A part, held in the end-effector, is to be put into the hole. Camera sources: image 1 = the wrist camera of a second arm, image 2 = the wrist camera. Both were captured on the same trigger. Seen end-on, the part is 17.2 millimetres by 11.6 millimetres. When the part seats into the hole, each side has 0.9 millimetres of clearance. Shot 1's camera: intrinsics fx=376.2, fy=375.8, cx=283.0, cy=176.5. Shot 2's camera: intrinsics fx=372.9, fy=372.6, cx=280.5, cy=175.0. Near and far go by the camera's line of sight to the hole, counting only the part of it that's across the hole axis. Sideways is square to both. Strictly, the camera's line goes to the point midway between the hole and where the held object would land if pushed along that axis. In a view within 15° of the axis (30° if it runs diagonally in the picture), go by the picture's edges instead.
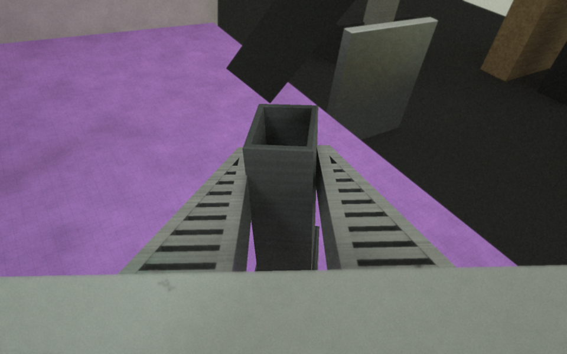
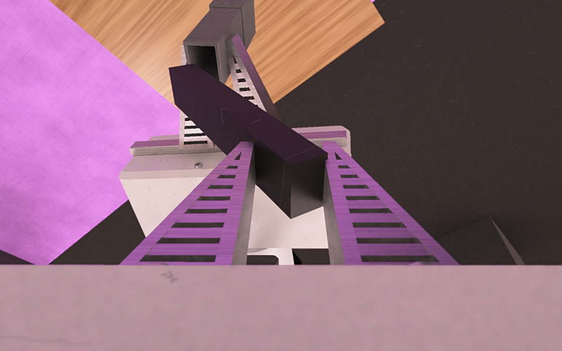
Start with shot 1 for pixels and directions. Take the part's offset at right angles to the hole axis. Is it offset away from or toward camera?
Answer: Toward
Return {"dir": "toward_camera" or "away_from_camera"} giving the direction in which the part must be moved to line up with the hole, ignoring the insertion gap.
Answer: {"dir": "away_from_camera"}
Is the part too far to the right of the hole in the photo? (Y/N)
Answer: N
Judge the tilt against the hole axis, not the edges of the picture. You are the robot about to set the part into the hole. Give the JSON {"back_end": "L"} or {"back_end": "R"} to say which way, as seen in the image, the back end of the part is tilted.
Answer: {"back_end": "R"}
